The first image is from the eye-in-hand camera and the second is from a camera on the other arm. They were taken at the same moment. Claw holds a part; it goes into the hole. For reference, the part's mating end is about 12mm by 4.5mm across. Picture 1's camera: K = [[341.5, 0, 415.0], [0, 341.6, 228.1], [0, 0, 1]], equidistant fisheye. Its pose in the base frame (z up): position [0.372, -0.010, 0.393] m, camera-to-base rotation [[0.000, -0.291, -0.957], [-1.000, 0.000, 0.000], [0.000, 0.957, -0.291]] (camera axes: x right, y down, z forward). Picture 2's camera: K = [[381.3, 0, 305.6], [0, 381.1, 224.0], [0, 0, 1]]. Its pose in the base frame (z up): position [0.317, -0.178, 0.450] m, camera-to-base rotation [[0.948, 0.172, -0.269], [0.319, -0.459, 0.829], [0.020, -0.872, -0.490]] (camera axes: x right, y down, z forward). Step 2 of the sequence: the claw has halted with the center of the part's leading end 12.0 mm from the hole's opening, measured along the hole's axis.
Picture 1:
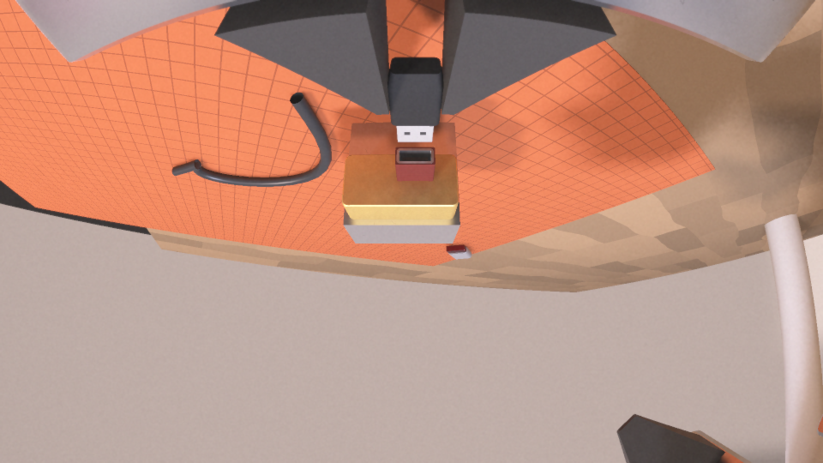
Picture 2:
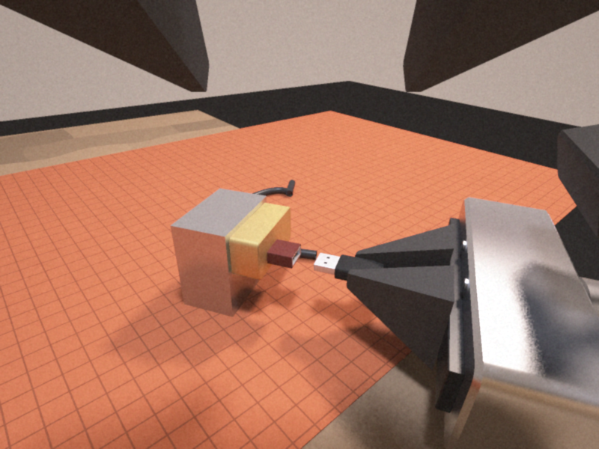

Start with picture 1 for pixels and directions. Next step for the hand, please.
Move the part 1.0 mm to the near side. Then push it straight in.
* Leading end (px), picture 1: (414, 136)
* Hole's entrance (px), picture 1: (415, 155)
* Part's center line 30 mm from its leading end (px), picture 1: (415, 80)
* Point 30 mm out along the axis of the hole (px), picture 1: (415, 108)
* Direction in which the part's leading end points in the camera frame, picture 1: [-0.01, 0.29, 0.96]
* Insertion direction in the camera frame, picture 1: [0.00, 0.29, 0.96]
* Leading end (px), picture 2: (316, 261)
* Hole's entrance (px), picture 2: (296, 256)
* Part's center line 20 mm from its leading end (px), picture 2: (352, 269)
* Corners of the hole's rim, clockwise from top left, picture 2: (300, 246), (300, 253), (292, 265), (292, 258)
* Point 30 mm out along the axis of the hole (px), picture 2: (348, 266)
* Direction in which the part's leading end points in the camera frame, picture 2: [-0.95, -0.17, 0.27]
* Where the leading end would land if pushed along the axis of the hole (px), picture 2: (296, 257)
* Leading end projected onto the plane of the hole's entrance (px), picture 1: (415, 153)
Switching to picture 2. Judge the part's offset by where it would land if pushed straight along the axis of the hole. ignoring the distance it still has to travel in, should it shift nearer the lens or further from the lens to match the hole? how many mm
nearer the lens, 0.6 mm
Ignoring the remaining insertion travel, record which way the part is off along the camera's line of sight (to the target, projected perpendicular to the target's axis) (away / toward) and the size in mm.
Away, 0.6 mm
